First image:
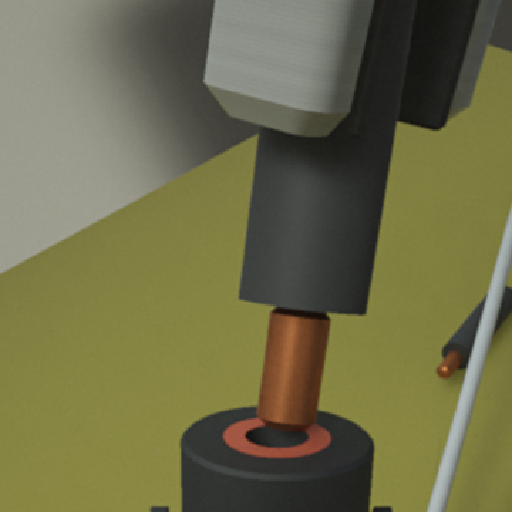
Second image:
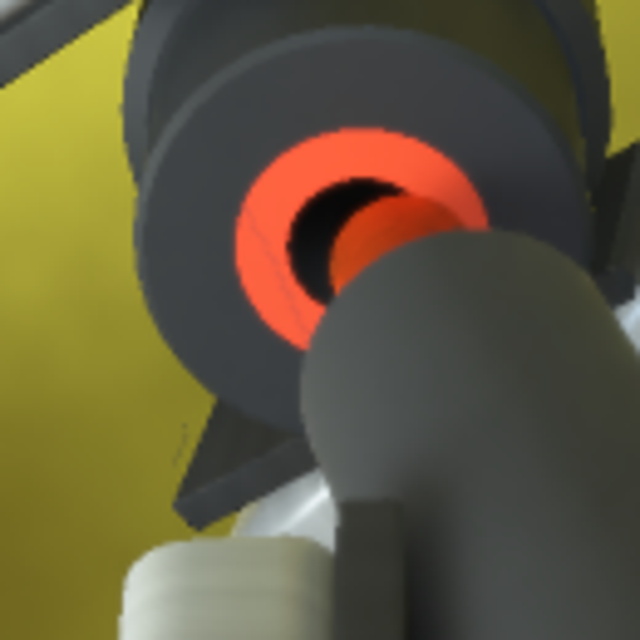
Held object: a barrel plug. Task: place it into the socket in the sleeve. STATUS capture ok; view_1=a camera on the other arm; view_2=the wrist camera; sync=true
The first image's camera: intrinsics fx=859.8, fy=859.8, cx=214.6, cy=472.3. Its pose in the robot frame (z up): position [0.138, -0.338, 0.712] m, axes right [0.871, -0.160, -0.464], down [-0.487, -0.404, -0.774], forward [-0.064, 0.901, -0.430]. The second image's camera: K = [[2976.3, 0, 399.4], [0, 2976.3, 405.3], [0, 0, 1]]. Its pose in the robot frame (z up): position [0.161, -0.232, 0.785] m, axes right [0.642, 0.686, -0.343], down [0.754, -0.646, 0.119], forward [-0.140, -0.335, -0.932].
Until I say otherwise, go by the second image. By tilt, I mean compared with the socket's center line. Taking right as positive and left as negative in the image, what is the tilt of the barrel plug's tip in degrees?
-12°
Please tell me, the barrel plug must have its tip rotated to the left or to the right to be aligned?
To the right.
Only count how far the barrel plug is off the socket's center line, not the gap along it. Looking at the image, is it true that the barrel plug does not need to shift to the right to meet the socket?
Yes
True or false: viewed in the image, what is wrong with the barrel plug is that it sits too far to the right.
True
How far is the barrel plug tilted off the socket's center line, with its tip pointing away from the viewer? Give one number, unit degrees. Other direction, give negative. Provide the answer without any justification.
1
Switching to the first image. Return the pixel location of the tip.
(284, 426)
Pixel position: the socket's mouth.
(276, 436)
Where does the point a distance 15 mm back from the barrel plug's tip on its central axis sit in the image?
(308, 260)
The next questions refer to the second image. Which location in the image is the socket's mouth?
(363, 247)
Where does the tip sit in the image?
(397, 253)
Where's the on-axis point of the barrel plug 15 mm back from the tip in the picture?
(487, 430)
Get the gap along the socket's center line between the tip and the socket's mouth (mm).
0.5
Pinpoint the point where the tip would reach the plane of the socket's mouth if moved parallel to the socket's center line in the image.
(397, 247)
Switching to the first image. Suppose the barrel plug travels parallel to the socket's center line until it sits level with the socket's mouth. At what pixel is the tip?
(284, 432)
